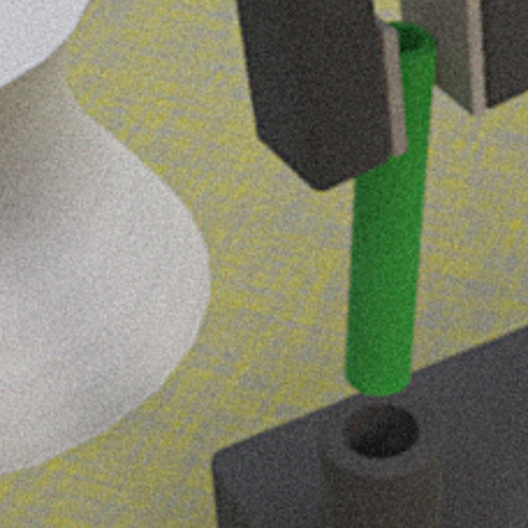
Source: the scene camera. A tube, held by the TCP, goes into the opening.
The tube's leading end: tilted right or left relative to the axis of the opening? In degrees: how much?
Left, 4°
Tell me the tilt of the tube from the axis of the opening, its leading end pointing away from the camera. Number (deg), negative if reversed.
-3
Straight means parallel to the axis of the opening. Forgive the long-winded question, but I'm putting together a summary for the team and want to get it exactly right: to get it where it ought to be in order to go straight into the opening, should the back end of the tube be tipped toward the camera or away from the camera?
Toward
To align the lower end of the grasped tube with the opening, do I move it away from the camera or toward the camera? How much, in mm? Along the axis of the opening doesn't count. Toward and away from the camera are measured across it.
Away, 1 mm
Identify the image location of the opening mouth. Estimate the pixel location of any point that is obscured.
(381, 431)
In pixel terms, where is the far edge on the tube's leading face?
(376, 351)
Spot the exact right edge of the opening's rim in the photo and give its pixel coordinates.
(420, 429)
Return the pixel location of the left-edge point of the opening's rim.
(342, 432)
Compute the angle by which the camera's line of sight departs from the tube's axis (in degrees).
49°
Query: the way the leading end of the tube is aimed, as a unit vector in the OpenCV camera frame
[-0.11, 0.78, 0.61]
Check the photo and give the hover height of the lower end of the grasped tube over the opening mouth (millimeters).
12 mm
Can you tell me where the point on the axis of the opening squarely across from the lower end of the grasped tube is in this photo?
(379, 370)
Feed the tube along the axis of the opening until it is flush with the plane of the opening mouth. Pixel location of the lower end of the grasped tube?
(379, 433)
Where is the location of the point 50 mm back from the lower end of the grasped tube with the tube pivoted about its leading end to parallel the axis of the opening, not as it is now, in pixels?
(369, 91)
